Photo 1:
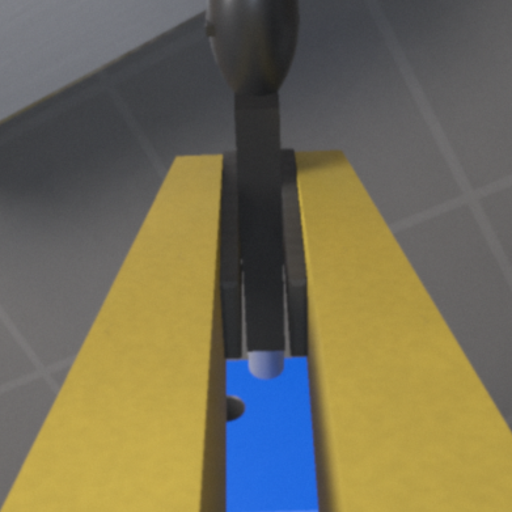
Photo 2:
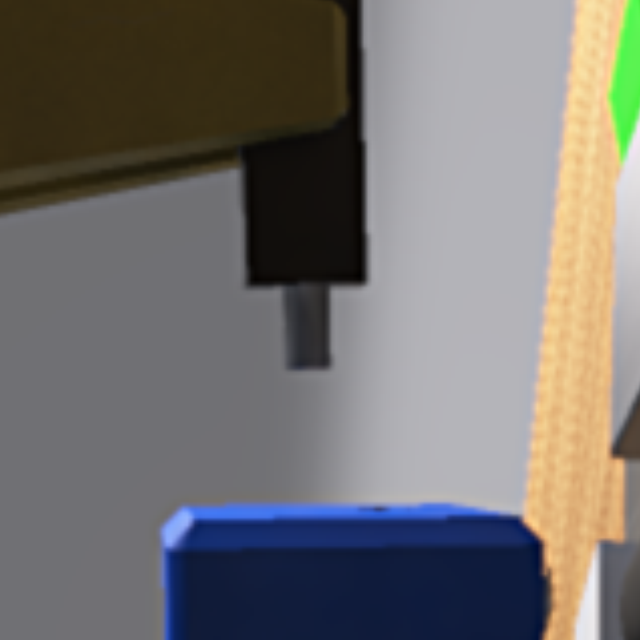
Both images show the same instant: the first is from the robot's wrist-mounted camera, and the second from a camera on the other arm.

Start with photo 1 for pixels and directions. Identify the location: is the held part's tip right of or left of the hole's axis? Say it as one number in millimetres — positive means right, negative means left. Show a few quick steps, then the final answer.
Tip at (266, 368), hole at (226, 408)
Gap along the axis ≈ 12.4 mm
Pushed straight in, it lands at (272, 445)
Its miss has a component of 42.9 px right
Scale that way ≈ 7.88 px/mm
Offset = 42.9 / 7.88 = 5.4 mm
So: +5.4

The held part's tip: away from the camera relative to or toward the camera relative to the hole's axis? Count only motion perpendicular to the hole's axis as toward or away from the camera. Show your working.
Photo 1: tip at (266, 368), hole at (226, 408)
Photo 2: tip at (307, 369), hole at (376, 509)
Let g be the gap along the axis, d the offset away from photo 1's camera, and s the offset to the right in photo 1
s ≈ 5.4 mm
In photo 1 it looks 4.1 mm out along the axis: 0.74 g + 0.68 d - 0.02 s = 4.1
In photo 2 it looks -5.9 mm across the axis (right is positive): 0.98 d + 0.22 s = -5.9
Solving: g = 12.3 mm, d = -7.2 mm
So: toward

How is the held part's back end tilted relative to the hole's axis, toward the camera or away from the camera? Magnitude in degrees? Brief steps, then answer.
Tip at (266, 368)
30 mm back along its center line: (258, 142)
If it were straight, that would be at (249, 139)
The difference has a component of 3.7 px toward the camera
At about 4.51 px/mm, that's 3.7 / 4.51 = 0.8 mm
Its back end leans asin(0.8 / 30) = 2° that way, so its tip points away from the camera
So: 2 deg toward
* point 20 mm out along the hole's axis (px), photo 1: (212, 283)
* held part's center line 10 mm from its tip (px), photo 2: (304, 250)
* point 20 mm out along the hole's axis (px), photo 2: (375, 287)
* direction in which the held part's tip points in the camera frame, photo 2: [0.03, 0.98, 0.20]
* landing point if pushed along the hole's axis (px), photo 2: (309, 512)
